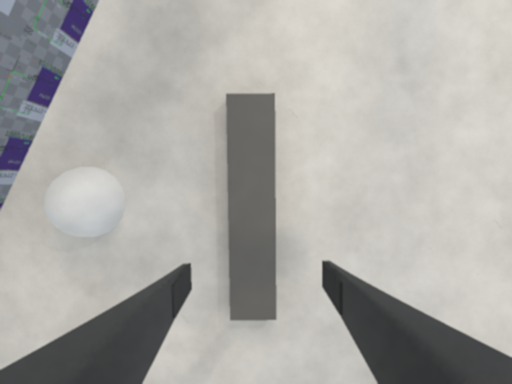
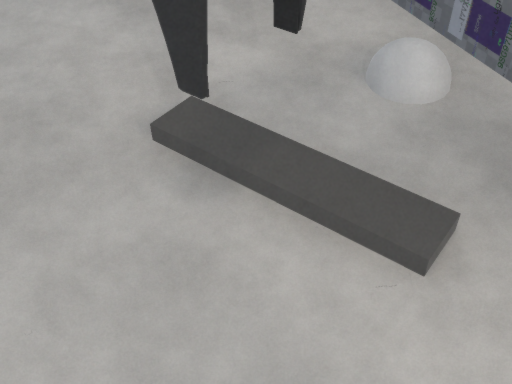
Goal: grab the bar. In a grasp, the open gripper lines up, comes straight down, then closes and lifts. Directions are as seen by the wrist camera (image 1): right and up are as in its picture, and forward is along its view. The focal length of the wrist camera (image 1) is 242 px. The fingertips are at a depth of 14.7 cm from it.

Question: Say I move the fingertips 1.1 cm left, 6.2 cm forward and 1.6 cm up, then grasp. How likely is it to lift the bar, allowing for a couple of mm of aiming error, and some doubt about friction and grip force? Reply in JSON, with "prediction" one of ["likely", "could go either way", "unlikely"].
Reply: {"prediction": "could go either way"}
